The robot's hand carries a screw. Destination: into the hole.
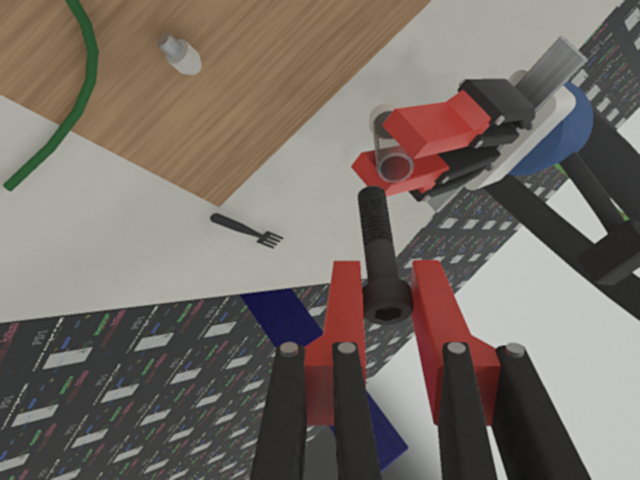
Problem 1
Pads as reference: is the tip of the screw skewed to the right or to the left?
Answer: left
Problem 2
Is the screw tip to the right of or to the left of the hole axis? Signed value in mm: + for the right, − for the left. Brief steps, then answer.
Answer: Tip at (371, 194), hole at (395, 168)
Gap along the axis ≈ 12.6 mm
Pushed straight in, it lands at (369, 175)
Its miss has a component of 26.2 px to the left
Scale that way ≈ 2.36 px/mm
Offset = 26.2 / 2.36 = 11.1 mm
Answer: -11.1
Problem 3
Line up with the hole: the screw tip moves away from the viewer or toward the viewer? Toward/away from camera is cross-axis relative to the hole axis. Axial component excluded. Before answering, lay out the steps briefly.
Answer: Tip at (371, 194), hole at (395, 168)
Gap along the axis ≈ 12.6 mm
Pushed straight in, it lands at (369, 175)
Its miss has a component of 4.0 px away from the viewer
Scale that way ≈ 1.88 px/mm
Offset = 4.0 / 1.88 = 2.1 mm
Answer: toward
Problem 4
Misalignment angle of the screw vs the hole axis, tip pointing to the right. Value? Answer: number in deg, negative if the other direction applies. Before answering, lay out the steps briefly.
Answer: Tip at (371, 194)
50 mm back along its center line: (386, 298)
If it were straight, that would be at (379, 286)
The difference has a component of 5.0 px to the right
At about 2.86 px/mm, that's 5.0 / 2.86 = 1.7 mm
Its tail end leans asin(1.7 / 50) = 2° that way, so its tip points to the left
Answer: -2
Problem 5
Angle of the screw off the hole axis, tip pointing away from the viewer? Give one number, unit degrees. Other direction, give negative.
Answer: -9
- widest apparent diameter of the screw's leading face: 28 px
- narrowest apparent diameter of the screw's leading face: 19 px
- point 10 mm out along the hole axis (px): (397, 183)
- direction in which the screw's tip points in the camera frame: [-0.06, -0.80, 0.60]
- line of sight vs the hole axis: 37°
